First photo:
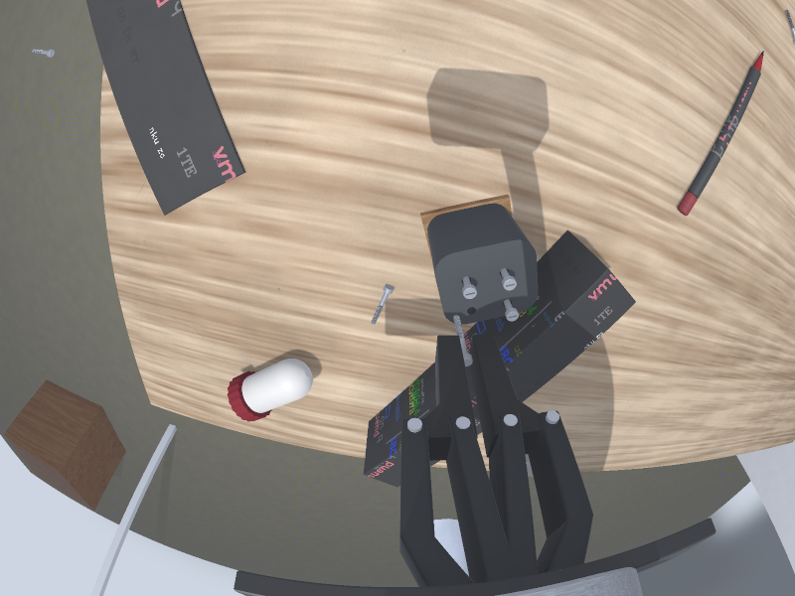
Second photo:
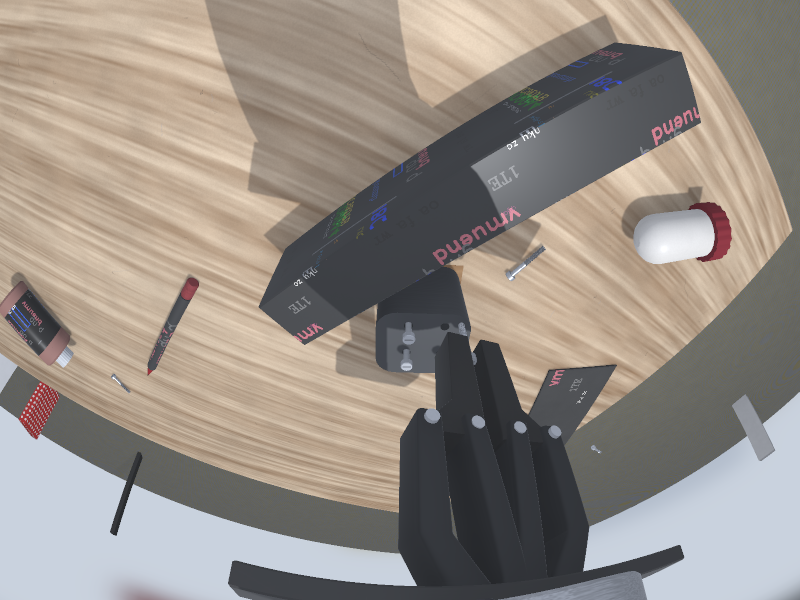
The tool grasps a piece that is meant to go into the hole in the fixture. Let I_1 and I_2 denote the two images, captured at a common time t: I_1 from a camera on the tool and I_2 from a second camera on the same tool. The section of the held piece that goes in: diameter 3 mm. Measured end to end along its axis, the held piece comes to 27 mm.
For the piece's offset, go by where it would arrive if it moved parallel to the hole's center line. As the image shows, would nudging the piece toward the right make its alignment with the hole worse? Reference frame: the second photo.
Yes

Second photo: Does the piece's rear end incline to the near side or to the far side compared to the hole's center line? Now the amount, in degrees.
Near side, 6°
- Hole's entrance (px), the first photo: (471, 310)
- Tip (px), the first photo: (456, 317)
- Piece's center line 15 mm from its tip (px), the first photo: (461, 341)
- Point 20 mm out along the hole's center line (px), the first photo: (479, 340)
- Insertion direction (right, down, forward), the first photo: [0.00, -0.58, 0.82]
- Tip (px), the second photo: (461, 325)
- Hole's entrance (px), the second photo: (444, 326)
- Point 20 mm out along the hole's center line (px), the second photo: (449, 356)
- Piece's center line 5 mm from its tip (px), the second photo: (462, 331)
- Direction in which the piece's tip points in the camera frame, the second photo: [0.00, -0.49, 0.87]
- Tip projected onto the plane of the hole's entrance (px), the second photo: (461, 324)
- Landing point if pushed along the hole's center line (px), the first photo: (456, 316)

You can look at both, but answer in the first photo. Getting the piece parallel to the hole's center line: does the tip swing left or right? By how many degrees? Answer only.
0°
